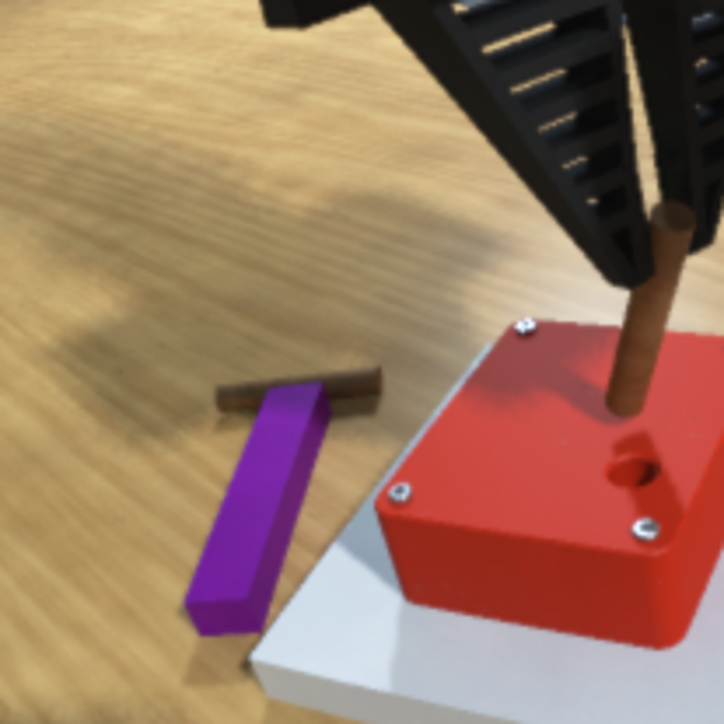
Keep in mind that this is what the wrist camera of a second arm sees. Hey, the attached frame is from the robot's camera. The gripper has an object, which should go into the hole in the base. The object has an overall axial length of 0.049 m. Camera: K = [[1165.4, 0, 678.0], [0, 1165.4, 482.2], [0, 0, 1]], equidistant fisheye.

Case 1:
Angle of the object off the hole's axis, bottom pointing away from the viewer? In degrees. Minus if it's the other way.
17
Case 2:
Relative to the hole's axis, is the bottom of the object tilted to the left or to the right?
Left
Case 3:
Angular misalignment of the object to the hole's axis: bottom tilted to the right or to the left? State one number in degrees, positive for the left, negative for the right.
15
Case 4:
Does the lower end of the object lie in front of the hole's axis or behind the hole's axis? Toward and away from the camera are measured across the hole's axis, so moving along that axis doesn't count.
Behind
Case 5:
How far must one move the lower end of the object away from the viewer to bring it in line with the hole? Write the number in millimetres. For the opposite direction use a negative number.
-16.0
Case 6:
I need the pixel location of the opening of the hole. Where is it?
x=632, y=470
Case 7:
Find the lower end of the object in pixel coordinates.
x=624, y=402
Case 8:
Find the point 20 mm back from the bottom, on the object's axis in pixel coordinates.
x=642, y=332
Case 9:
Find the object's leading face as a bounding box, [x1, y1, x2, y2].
[604, 387, 644, 418]
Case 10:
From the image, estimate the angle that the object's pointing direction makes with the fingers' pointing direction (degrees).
26°
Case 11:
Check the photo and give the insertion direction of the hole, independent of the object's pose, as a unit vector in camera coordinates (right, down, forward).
[0.09, 0.78, 0.62]
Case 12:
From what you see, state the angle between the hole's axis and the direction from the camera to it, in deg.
52°
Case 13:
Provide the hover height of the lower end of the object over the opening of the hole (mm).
4.6 mm
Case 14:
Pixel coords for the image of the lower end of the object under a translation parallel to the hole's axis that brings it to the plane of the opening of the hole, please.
x=626, y=421
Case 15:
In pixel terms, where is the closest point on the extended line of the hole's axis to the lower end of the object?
x=629, y=450
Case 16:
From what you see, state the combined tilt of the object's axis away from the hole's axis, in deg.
22°
